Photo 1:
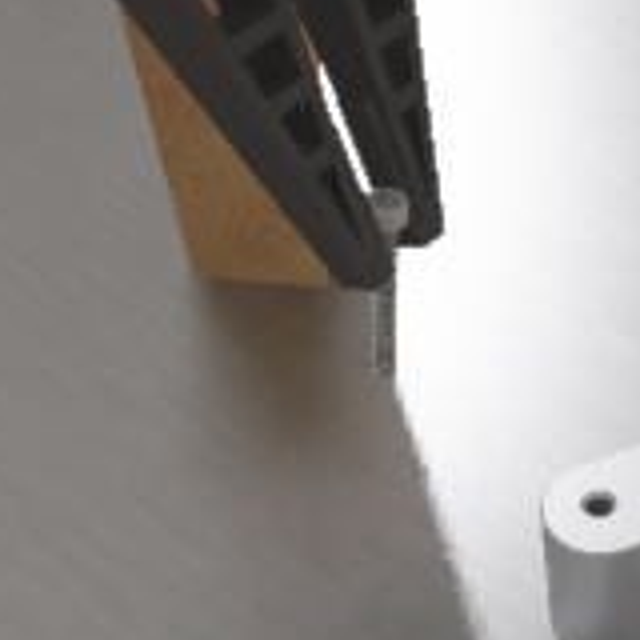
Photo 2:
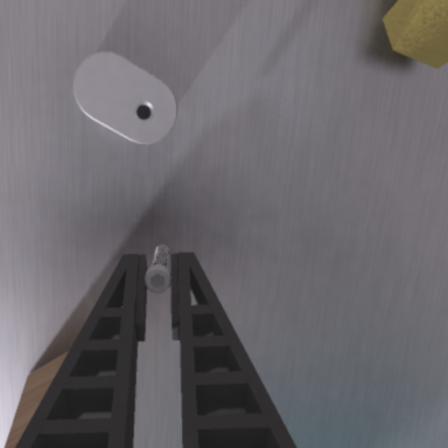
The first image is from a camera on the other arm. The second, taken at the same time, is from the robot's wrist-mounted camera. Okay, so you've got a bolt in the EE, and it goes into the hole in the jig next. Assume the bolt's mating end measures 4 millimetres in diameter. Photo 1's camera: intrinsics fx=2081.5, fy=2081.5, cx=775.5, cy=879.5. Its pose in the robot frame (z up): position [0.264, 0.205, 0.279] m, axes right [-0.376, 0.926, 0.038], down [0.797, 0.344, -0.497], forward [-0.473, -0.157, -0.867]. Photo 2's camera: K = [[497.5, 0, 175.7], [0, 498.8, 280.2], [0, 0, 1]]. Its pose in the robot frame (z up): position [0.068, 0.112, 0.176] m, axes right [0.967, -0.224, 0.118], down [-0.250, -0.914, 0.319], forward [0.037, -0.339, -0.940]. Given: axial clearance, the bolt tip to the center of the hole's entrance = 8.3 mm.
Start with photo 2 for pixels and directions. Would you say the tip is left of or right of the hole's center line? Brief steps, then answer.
Tip at (162,250), hole at (144,112)
Gap along the axis ≈ 8.3 mm
Pushed straight in, it lands at (159,243)
Its miss has a component of 13.7 px right
Scale that way ≈ 3.39 px/mm
Offset = 13.7 / 3.39 = 4.0 mm
Answer: Right
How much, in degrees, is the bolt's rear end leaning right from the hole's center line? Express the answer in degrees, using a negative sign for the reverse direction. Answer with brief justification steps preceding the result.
Tip at (162,250)
30 mm back along its center line: (158,278)
If it were straight, that would be at (174,284)
The difference has a component of 15.6 px left
At about 4.25 px/mm, that's 15.6 / 4.25 = 3.7 mm
Its rear end leans asin(3.7 / 30) = 7° that way, so its tip points right
Answer: -7
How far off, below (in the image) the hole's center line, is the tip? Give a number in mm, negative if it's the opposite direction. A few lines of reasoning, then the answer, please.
Tip at (162,250), hole at (144,112)
Gap along the axis ≈ 8.3 mm
Pushed straight in, it lands at (159,243)
Its miss has a component of 131.4 px down in the image
Scale that way ≈ 3.44 px/mm
Offset = 131.4 / 3.44 = 38.2 mm
Answer: 38.2
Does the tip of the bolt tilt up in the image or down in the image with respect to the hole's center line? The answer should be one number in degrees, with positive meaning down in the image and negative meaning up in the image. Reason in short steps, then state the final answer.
Tip at (162,250)
30 mm back along its center line: (158,278)
If it were straight, that would be at (174,284)
The difference has a component of 6.6 px up in the image
At about 4.05 px/mm, that's 6.6 / 4.05 = 1.6 mm
Its rear end leans asin(1.6 / 30) = 3° that way, so its tip points down in the image
Answer: 3
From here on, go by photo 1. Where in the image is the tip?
(385,370)
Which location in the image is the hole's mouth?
(598,504)
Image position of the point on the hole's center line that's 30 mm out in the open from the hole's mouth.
(591,366)
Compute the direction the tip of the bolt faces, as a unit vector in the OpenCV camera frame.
[-0.15, 0.55, 0.82]
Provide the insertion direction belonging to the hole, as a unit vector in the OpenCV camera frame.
[-0.04, 0.50, 0.87]
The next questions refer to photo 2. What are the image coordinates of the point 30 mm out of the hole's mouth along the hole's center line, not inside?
(151,112)
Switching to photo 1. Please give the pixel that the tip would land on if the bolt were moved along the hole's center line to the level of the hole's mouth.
(392,407)
